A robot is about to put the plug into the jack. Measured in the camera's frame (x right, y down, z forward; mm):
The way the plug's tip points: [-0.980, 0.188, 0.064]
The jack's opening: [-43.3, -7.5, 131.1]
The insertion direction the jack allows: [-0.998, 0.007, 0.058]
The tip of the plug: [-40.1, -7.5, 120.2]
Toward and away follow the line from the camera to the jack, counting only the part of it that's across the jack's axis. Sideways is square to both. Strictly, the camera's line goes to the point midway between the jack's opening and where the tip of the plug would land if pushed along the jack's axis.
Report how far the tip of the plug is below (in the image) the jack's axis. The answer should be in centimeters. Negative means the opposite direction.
-0.06
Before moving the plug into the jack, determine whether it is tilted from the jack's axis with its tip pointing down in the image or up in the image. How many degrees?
10° down
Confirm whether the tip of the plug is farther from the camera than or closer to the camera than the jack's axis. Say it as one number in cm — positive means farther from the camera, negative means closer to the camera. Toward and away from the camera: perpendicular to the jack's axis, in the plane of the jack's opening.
-1.07
